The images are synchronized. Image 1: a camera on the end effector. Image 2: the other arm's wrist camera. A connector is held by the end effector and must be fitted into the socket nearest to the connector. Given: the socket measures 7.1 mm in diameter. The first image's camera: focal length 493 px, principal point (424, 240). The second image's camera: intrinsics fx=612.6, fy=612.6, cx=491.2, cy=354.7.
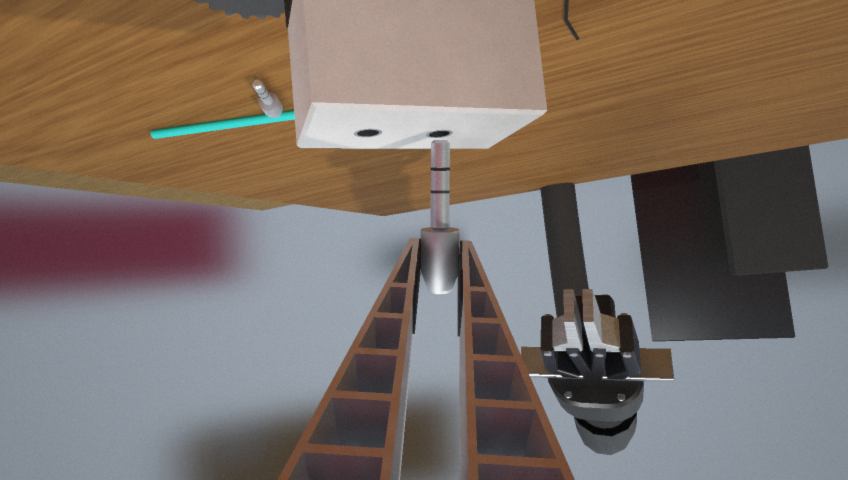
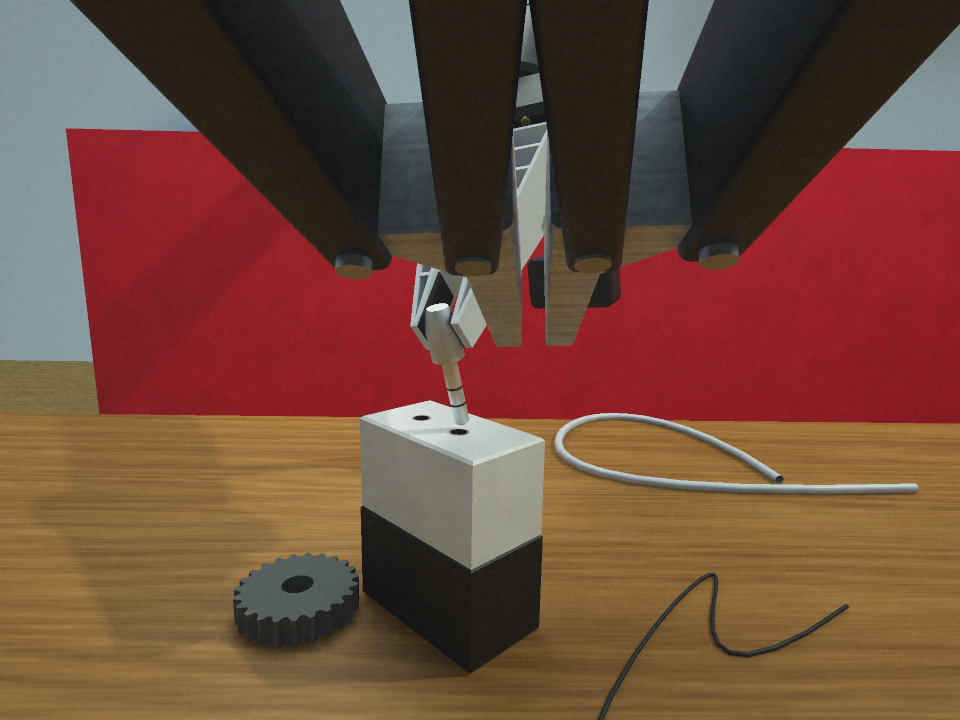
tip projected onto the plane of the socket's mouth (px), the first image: (439, 131)
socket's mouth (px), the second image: (458, 432)
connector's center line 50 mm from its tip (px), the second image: (438, 311)
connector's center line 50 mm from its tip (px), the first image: (439, 286)
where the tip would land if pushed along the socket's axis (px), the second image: (462, 429)
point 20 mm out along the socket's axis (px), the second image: (459, 385)
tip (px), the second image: (462, 422)
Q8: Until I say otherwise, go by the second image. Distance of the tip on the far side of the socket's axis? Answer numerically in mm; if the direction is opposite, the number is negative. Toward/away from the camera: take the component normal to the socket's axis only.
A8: 3.0
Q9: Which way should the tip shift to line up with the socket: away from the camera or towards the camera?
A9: towards
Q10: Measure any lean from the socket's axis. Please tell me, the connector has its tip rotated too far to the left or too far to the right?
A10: Too far to the right.
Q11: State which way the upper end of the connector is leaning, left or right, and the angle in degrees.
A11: Left, 11.4 degrees
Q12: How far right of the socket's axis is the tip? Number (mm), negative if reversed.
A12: 1.5
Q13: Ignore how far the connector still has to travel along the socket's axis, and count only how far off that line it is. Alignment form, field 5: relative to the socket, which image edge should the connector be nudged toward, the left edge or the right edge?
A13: Left edge
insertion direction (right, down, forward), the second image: [-0.02, 0.98, 0.21]
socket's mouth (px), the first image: (439, 134)
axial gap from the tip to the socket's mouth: 3.1 mm
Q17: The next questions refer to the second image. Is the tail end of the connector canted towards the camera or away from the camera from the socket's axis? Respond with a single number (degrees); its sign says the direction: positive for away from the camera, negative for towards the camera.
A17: -10.5
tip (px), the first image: (440, 140)
